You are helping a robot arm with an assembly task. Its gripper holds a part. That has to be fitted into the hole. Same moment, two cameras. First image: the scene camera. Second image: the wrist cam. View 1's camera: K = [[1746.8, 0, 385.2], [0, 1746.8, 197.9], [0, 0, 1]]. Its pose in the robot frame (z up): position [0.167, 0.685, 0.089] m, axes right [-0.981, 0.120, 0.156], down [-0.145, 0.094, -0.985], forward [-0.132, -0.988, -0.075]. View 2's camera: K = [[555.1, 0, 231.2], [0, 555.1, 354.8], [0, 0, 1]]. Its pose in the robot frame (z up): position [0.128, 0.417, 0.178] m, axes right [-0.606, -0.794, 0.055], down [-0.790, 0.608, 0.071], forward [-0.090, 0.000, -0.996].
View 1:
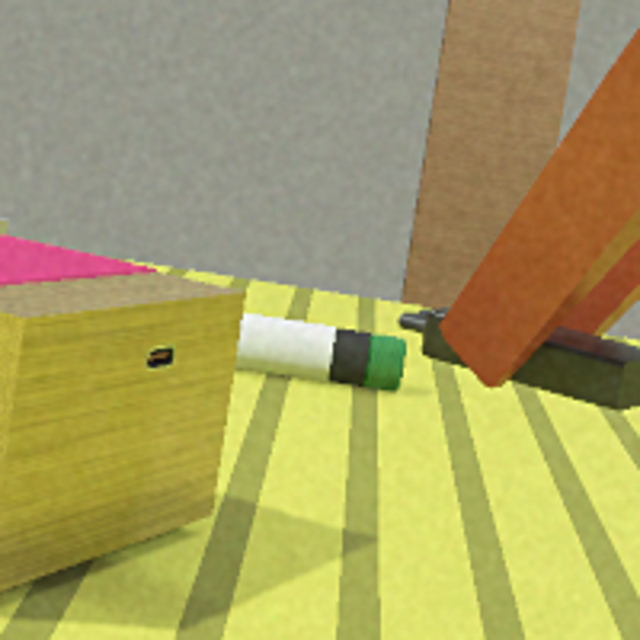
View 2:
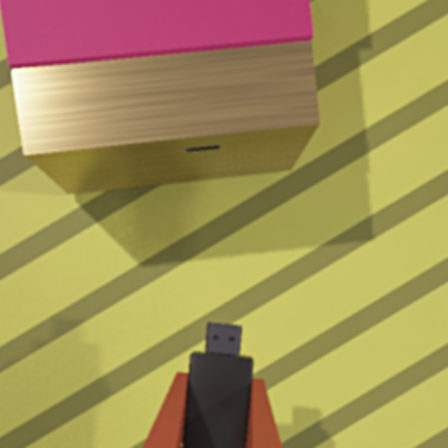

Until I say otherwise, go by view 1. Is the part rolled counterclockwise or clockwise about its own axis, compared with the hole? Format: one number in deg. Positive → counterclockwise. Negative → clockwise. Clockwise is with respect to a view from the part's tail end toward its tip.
+2
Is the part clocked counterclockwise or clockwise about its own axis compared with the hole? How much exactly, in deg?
2° counterclockwise
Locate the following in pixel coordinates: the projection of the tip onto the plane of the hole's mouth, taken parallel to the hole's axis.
[173, 266]
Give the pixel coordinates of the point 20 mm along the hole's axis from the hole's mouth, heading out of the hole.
[265, 382]
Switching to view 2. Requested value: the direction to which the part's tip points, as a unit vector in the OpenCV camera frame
[0.09, -0.99, -0.08]
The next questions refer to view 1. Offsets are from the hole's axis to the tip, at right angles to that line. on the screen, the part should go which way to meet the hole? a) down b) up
a
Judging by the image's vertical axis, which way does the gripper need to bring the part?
Down
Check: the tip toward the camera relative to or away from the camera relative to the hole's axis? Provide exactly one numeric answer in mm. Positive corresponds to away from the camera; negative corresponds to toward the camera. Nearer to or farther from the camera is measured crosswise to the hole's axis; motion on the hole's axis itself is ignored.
-3.2
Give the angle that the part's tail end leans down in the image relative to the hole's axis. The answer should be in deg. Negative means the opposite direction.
+3
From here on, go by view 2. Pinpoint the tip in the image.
[224, 323]
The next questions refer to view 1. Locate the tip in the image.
[411, 319]
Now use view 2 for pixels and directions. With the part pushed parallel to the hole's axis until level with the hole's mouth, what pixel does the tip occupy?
[201, 127]
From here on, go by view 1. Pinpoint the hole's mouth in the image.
[161, 357]
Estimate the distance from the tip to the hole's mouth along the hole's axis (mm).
44.0
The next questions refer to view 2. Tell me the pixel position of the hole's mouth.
[203, 148]
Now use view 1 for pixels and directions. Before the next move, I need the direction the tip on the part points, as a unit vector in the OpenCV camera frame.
[-0.80, -0.18, 0.57]
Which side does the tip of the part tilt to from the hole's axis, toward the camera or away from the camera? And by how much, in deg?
12° away
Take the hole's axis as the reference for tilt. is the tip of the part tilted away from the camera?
yes
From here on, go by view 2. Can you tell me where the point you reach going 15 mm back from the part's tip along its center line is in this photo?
[219, 388]
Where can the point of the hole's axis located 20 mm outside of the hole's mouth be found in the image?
[212, 228]
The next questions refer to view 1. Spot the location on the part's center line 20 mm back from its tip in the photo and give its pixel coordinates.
[518, 348]
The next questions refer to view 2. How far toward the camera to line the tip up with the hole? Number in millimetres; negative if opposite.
-15.6
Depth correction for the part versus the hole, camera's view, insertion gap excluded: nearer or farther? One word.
farther
